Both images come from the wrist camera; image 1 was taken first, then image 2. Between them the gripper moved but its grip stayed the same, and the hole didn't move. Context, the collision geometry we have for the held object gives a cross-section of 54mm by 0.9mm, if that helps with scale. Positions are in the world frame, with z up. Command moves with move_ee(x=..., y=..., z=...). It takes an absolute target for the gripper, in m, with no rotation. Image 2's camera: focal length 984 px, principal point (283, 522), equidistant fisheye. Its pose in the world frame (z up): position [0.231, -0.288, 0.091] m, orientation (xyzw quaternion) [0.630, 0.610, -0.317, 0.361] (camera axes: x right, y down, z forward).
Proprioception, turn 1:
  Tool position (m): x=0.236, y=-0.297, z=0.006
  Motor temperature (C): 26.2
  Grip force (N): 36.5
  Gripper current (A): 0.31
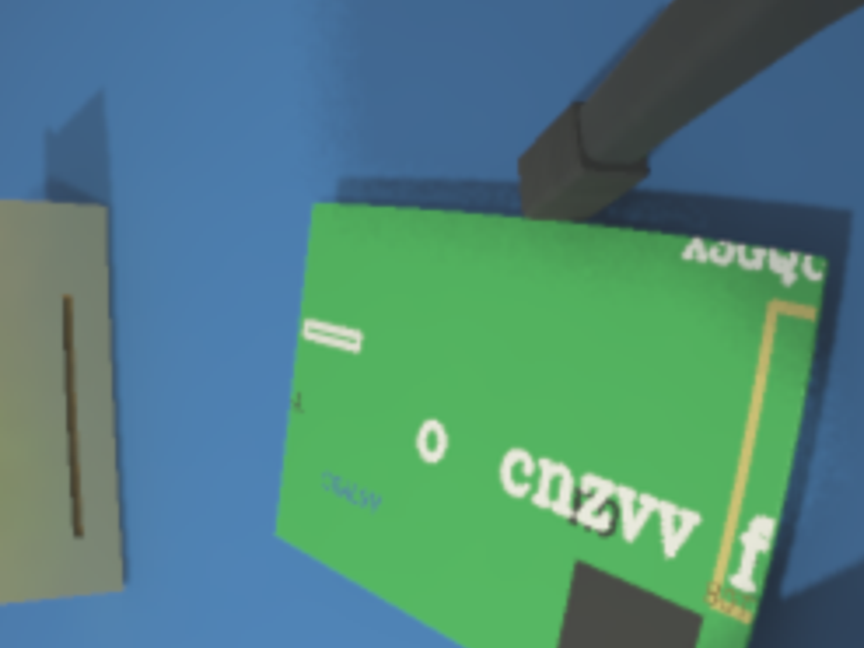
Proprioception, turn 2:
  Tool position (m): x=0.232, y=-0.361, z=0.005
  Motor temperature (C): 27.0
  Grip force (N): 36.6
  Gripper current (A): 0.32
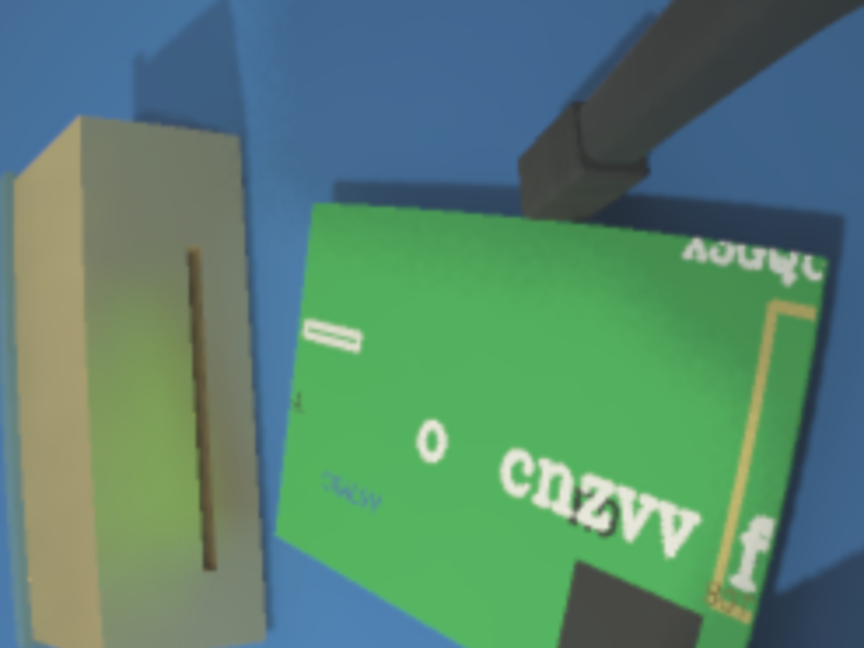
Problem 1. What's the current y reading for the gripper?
-0.361 m

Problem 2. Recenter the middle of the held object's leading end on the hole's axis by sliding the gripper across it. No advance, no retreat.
move_ee(x=0.236, y=-0.361, z=0.013)

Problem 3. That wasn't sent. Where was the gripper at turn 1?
x=0.236, y=-0.297, z=0.006

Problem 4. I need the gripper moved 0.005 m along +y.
move_ee(x=0.232, y=-0.356, z=0.005)

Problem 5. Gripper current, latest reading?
0.32 A
